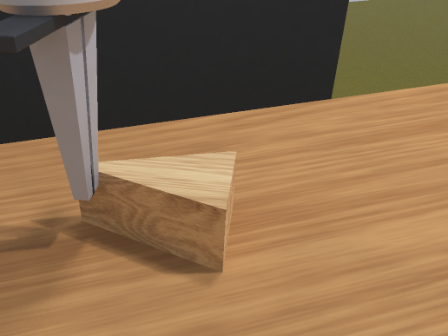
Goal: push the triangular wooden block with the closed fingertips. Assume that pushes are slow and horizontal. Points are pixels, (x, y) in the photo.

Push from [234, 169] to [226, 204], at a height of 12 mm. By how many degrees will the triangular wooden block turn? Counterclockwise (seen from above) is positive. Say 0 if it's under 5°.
-24
